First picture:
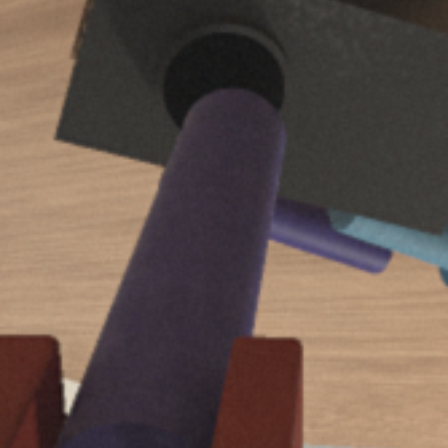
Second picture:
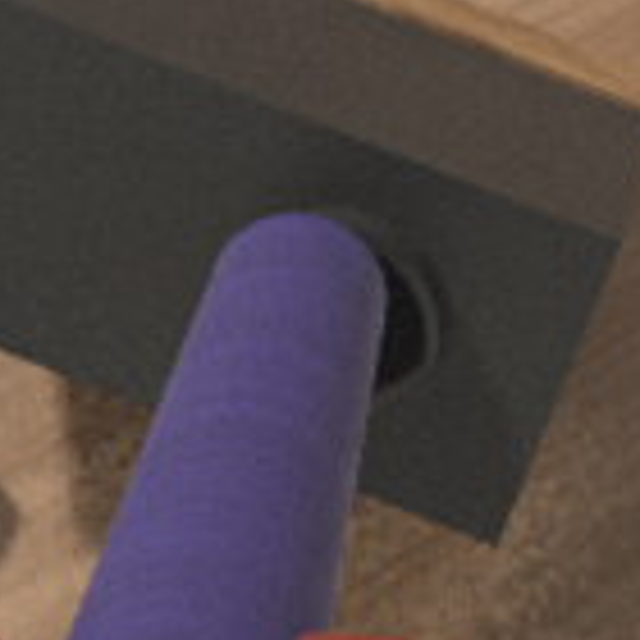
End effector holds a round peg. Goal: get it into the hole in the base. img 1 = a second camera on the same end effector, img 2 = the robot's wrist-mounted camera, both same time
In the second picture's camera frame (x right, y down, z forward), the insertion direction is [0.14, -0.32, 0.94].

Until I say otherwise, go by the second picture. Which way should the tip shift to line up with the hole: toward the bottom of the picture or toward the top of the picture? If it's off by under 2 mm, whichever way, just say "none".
down
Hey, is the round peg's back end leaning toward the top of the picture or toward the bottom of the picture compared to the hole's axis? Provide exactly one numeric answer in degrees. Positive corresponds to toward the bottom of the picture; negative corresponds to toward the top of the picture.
1.0
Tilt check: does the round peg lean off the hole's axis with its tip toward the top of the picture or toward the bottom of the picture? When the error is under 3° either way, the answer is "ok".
ok
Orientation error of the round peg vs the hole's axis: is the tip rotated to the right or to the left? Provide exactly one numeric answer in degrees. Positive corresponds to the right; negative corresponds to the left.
-8.7
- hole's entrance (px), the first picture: (224, 89)
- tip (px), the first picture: (234, 136)
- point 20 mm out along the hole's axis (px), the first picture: (228, 135)
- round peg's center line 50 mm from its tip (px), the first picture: (192, 284)
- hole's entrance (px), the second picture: (327, 330)
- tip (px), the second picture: (298, 294)
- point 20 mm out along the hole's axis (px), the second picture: (276, 411)
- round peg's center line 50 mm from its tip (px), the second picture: (228, 546)
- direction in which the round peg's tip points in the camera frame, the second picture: [-0.01, -0.34, 0.94]
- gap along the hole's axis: 6.0 mm
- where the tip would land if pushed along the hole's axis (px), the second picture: (313, 273)
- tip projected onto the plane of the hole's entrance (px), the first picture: (232, 122)
